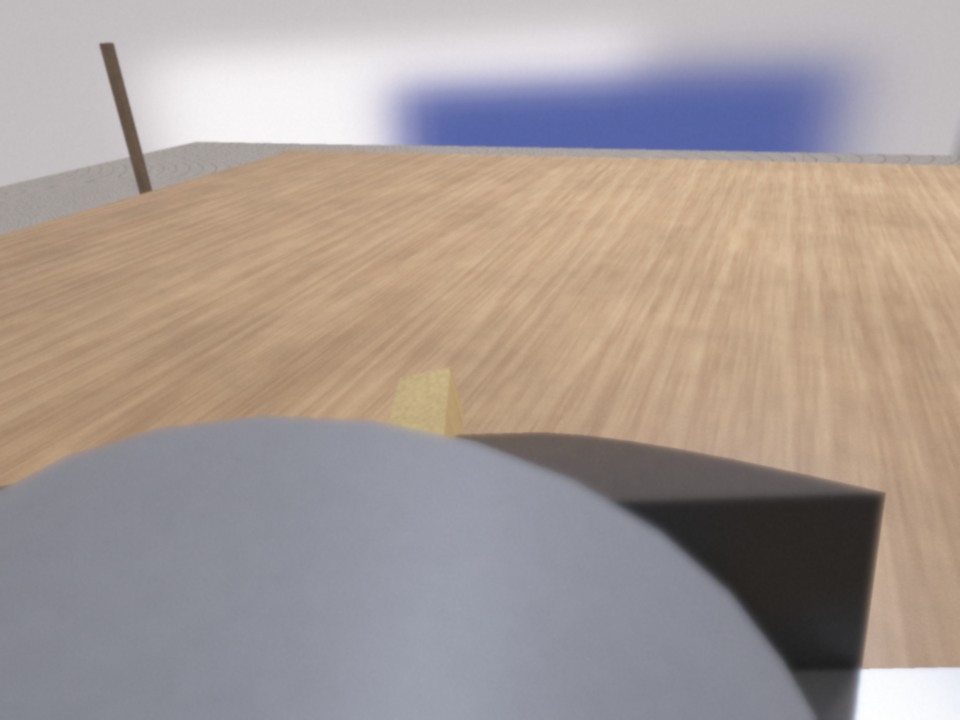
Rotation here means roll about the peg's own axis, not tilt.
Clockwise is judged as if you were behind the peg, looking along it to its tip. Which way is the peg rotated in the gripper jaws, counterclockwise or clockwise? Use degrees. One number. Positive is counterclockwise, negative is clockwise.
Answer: 11
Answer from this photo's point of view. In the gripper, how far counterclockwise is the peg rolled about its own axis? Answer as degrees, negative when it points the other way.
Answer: 11
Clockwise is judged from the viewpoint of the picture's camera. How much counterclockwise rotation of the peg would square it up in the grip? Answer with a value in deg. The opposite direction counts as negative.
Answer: -11
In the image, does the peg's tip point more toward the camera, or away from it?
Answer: Away
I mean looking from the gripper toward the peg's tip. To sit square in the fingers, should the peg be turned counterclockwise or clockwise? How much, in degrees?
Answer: Clockwise, 11°
